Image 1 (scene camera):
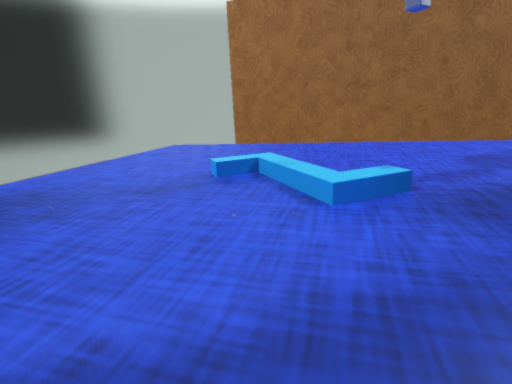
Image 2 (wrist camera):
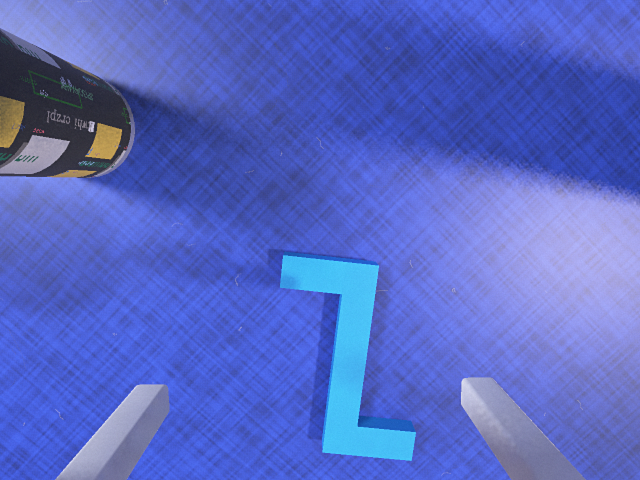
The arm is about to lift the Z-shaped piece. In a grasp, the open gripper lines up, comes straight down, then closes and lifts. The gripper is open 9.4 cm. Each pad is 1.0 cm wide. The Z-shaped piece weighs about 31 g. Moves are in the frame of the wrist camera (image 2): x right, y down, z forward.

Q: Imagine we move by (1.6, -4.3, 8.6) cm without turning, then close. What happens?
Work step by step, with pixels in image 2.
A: Open fingertips: (259, 254) and (436, 251)
Their height above the table: 0.8 cm
Way in: clear.
The fingers overlap it by 0.3 cm from their tips.
They meet a corner or a slope.
That's too steep for friction to hold.
Answer: It slips out as the fingers close.
